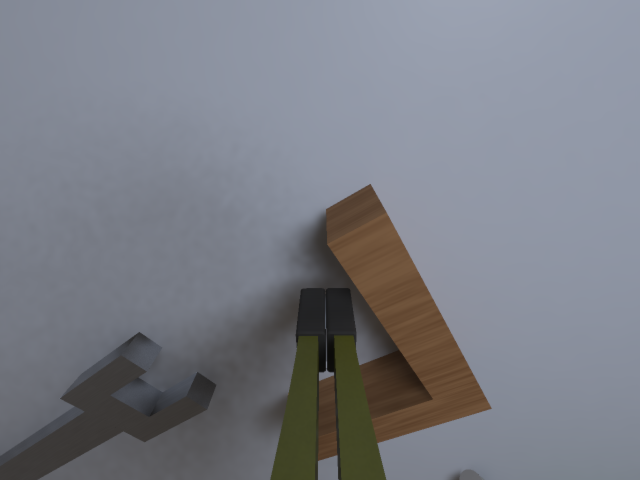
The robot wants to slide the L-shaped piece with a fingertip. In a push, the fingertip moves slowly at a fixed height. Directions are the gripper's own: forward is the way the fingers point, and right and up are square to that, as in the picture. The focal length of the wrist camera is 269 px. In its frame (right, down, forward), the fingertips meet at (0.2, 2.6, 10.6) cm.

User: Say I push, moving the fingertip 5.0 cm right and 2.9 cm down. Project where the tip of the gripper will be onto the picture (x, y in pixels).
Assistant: (440, 356)

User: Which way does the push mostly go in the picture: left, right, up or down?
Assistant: right

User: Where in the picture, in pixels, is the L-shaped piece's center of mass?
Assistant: (386, 358)

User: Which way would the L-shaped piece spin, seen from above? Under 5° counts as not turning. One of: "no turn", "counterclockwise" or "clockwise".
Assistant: clockwise

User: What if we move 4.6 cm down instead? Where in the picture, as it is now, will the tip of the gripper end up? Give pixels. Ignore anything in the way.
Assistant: (326, 381)

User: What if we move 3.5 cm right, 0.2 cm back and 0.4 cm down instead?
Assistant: (414, 316)

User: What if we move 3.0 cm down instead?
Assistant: (326, 359)

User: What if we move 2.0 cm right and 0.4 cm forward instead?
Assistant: (373, 299)

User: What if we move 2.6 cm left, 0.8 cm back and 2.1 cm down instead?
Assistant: (260, 361)

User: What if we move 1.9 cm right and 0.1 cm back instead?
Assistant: (375, 308)

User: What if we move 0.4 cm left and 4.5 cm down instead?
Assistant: (317, 381)

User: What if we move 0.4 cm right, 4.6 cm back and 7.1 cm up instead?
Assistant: (360, 107)
